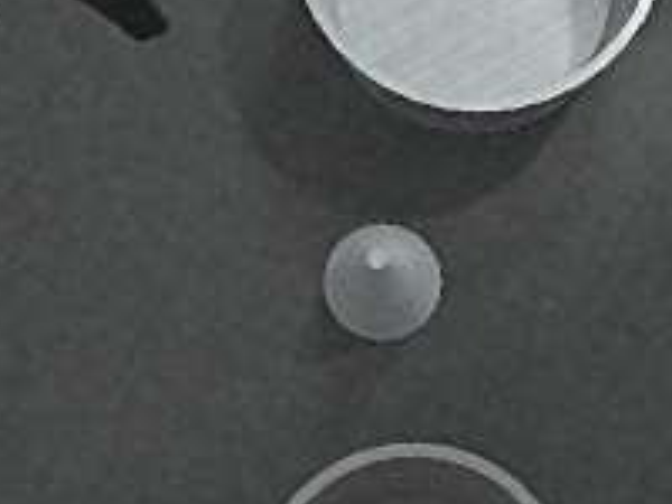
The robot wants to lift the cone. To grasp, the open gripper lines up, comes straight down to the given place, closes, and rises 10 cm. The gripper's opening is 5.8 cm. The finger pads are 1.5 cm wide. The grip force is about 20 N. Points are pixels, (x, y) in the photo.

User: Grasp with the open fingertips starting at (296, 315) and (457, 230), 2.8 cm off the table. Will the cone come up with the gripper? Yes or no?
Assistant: Yes
